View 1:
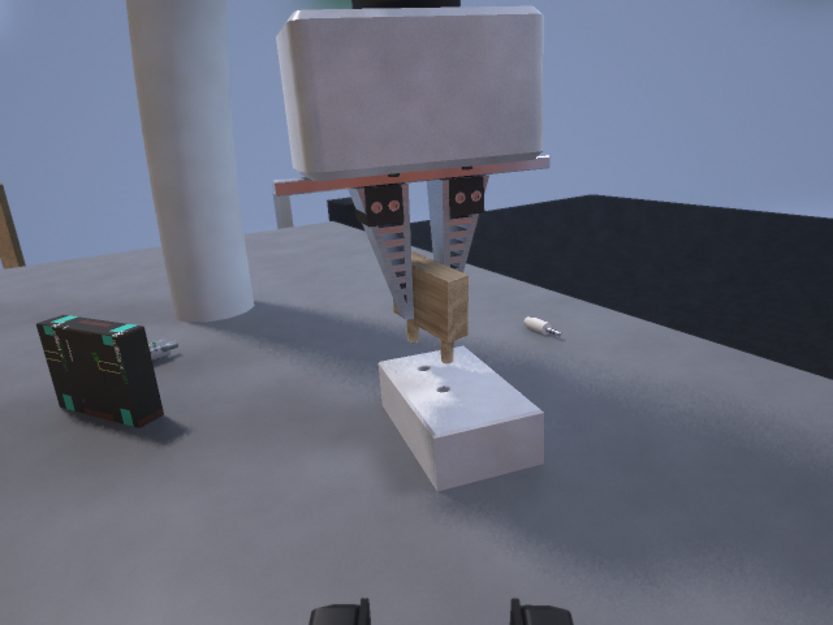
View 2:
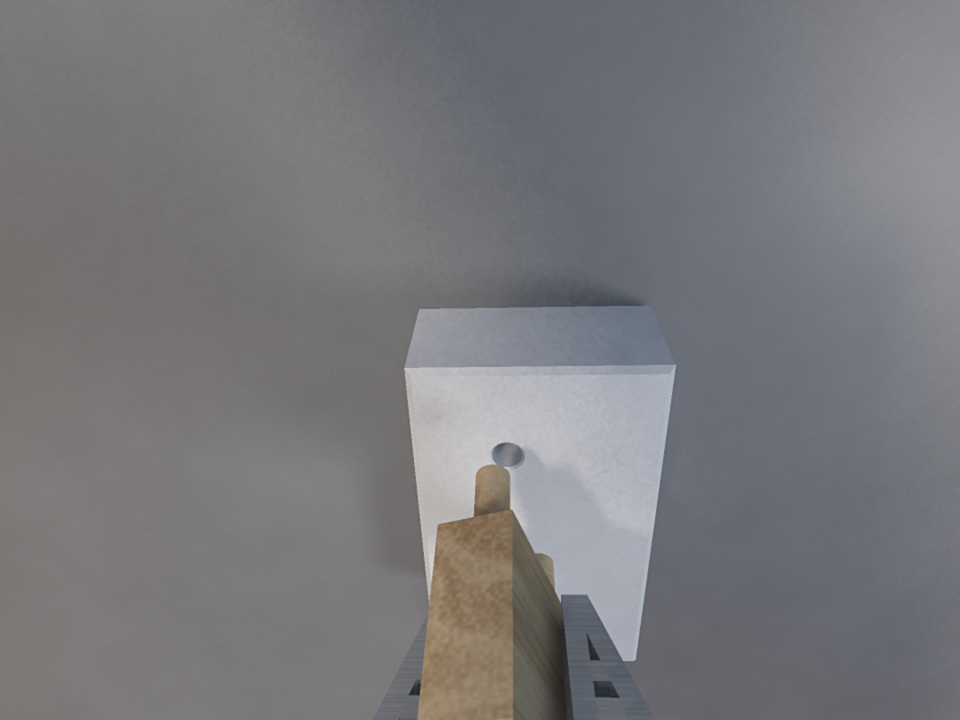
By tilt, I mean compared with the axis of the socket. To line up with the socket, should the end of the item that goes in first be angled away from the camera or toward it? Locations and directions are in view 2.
away
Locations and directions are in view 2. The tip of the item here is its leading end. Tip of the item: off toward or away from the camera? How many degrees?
Toward, 8°
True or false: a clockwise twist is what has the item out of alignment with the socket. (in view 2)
False
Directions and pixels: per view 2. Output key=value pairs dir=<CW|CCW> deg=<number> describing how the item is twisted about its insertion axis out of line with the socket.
dir=CCW deg=18
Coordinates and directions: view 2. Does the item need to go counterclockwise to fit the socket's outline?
No
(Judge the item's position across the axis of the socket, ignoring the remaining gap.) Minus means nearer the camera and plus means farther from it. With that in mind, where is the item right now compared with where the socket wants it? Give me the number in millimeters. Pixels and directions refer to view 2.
-7.9 mm
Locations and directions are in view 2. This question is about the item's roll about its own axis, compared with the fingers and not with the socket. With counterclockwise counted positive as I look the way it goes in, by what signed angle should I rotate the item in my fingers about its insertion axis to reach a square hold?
-18°
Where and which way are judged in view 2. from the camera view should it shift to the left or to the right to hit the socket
to the left
